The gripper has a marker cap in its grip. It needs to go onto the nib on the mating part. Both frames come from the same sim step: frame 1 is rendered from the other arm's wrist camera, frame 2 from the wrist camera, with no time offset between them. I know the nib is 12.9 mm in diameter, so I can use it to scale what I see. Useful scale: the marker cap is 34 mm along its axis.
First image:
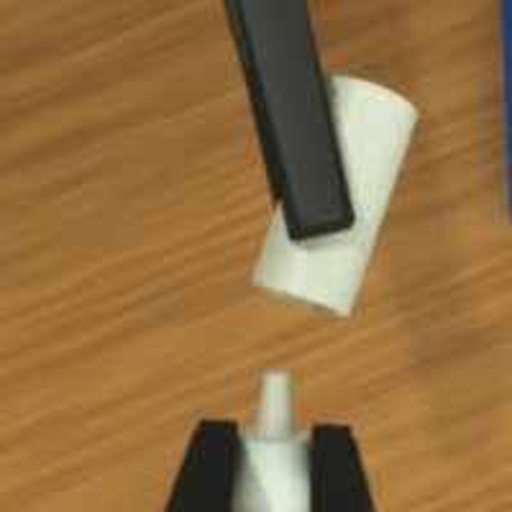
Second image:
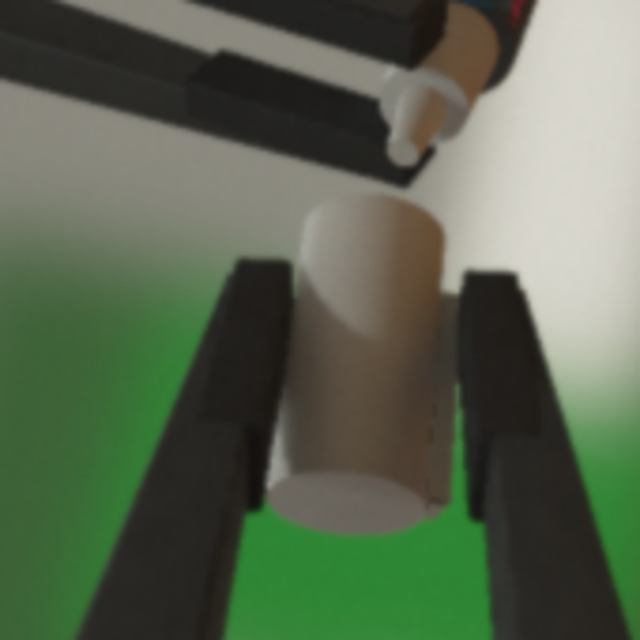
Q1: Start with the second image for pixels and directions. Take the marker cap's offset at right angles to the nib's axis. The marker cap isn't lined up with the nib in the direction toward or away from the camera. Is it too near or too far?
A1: Too far

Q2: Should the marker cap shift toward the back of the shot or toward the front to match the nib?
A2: Toward the front

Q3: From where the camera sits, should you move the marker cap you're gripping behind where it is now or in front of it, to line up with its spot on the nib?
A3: In front

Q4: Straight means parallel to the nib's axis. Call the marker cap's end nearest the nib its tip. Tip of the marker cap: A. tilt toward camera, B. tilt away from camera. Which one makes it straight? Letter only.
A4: B

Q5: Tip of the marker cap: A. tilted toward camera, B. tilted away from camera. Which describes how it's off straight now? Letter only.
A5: A

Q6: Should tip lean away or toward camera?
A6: away

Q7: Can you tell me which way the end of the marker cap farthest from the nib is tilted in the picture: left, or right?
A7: Right
